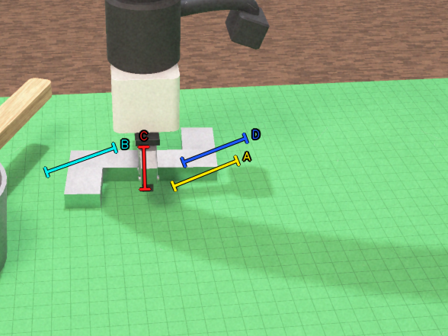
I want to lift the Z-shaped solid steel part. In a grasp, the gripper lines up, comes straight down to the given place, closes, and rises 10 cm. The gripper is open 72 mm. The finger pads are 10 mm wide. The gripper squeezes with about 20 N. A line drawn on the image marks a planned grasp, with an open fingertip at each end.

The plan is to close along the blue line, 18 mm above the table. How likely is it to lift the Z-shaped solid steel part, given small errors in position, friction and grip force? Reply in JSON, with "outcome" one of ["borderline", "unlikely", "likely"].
{"outcome": "unlikely"}
